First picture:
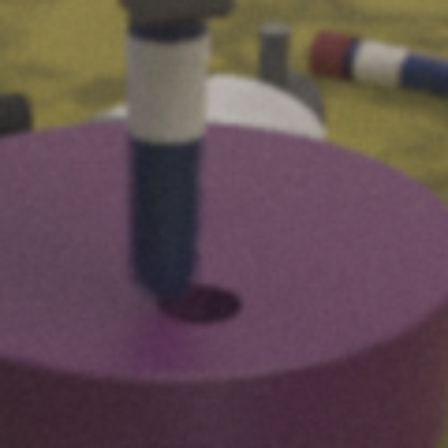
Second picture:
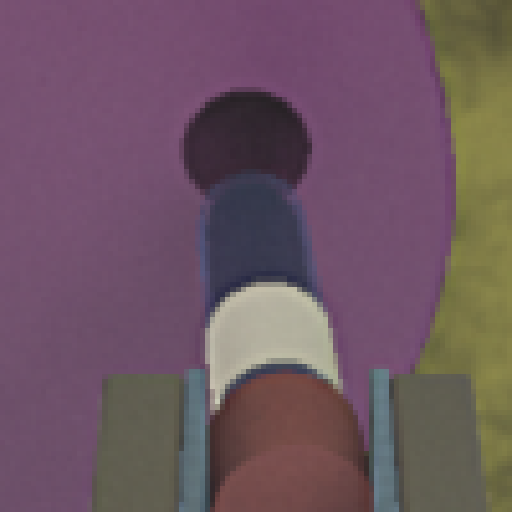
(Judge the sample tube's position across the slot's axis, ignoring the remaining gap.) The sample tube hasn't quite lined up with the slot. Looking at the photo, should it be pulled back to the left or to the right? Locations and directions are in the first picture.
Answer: It should be pulled back to the right.

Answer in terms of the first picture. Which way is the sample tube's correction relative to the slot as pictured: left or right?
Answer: Right

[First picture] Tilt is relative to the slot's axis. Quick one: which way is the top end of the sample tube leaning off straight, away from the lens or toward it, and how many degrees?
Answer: Toward the lens, 2°

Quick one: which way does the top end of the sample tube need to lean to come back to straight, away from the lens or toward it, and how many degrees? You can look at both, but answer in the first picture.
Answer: Away from the lens, 2°

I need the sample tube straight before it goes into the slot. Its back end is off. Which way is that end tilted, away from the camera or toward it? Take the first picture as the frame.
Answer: Toward the camera.
